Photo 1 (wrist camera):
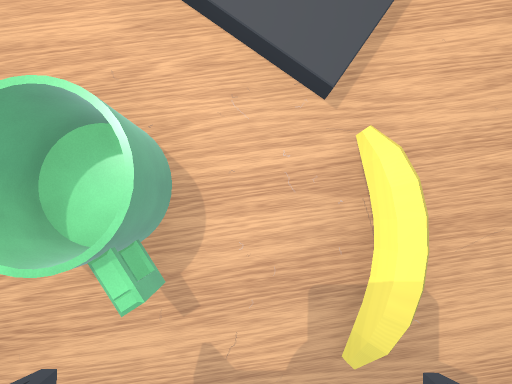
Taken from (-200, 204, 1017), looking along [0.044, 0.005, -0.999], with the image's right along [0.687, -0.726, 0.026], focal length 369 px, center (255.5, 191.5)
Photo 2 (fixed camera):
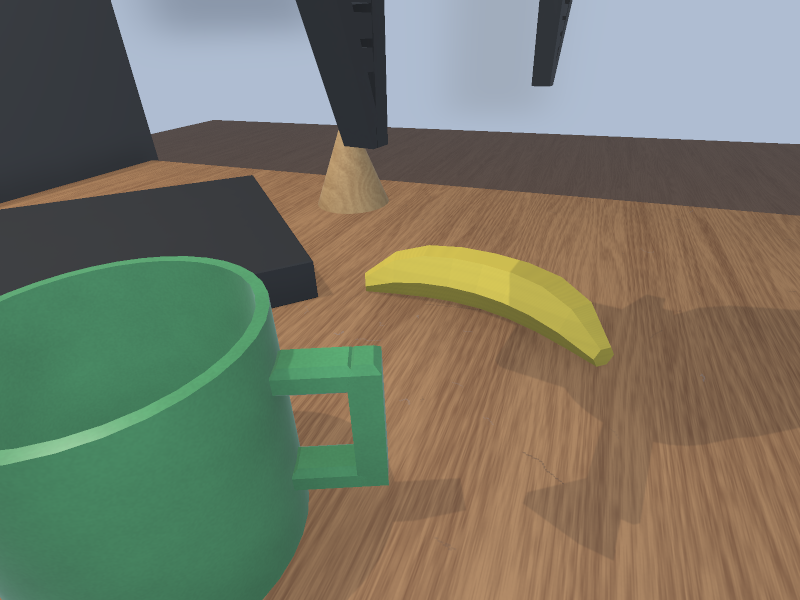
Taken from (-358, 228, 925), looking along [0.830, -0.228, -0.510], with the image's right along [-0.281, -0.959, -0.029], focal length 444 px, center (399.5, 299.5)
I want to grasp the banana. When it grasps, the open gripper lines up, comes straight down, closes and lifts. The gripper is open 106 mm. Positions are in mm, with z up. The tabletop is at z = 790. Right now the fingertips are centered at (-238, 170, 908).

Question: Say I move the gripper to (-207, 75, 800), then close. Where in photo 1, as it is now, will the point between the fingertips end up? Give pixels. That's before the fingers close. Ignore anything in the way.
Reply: (399, 366)

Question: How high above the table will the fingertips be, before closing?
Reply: 10 mm

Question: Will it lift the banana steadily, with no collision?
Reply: No.

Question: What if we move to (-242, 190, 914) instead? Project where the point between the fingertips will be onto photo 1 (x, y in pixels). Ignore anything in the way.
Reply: (180, 351)
